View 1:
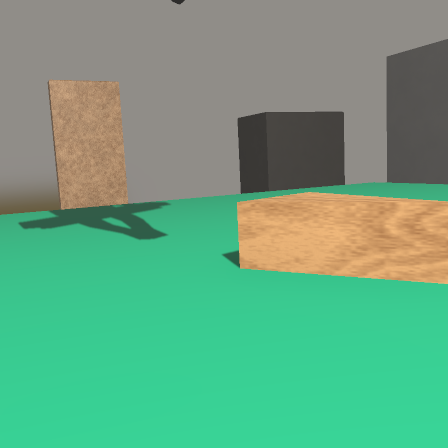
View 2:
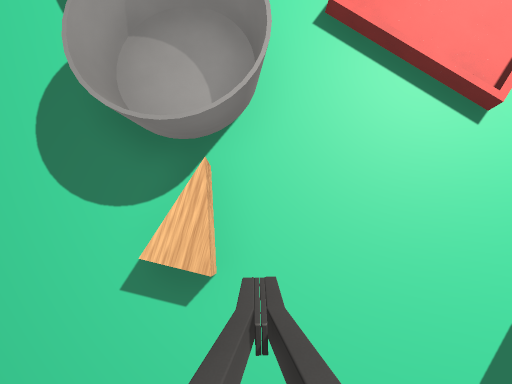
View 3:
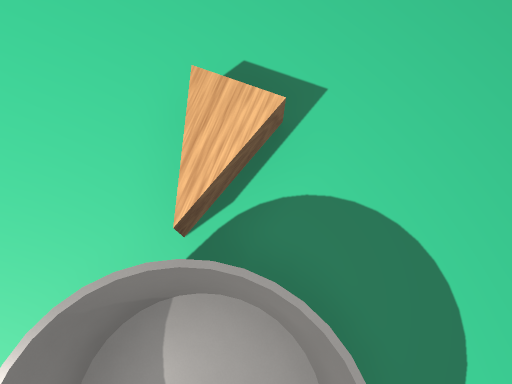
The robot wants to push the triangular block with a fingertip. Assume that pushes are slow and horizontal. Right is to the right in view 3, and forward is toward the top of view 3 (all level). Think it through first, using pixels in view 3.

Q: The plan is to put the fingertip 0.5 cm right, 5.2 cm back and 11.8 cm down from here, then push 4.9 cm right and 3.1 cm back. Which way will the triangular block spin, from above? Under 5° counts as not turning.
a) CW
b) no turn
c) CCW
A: Center of mass: (220, 138)
Path: (143, 158) to (221, 207)
Looking along the push, its line passes 3.3 cm right of the center of mass.
Pushing on the right turns it counterclockwise.
Answer: c
